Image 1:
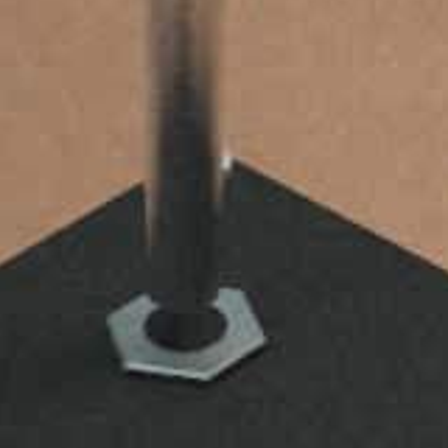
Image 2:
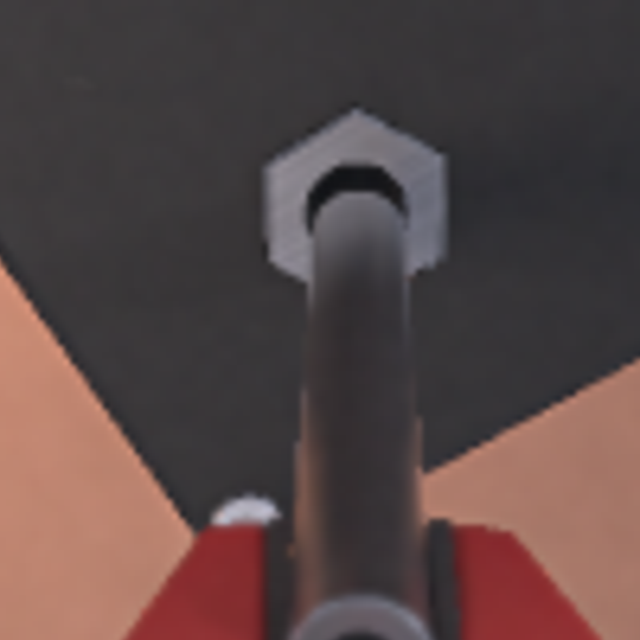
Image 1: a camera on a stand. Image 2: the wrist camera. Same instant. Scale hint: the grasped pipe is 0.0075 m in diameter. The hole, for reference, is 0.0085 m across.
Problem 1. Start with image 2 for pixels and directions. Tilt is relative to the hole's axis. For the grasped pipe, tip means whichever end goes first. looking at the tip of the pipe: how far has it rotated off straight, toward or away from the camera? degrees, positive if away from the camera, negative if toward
+3°
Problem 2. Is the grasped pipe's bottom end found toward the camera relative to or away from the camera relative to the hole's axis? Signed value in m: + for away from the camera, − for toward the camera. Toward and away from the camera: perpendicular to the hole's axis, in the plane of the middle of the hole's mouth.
0.0004
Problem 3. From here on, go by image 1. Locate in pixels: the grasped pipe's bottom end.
(182, 288)
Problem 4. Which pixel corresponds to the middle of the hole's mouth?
(185, 325)
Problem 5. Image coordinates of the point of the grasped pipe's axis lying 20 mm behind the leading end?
(184, 122)
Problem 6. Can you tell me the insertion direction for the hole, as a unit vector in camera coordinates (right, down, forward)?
[0.07, 0.82, 0.57]
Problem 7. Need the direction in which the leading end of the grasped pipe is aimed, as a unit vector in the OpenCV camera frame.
[0.02, 0.80, 0.60]
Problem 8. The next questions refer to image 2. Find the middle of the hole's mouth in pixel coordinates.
(355, 213)
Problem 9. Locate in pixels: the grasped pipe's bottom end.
(357, 237)
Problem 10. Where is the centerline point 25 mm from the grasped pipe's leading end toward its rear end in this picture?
(358, 350)
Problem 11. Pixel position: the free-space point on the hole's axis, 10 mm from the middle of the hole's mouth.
(361, 257)
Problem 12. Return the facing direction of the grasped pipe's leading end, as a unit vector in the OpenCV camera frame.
[0.07, -0.53, 0.84]
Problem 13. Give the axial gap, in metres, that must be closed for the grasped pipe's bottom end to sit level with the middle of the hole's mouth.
0.0044 m
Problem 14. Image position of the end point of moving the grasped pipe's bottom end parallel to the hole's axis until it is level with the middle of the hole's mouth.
(355, 218)
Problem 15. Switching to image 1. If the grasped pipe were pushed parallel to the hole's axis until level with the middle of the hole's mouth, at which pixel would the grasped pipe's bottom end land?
(184, 323)
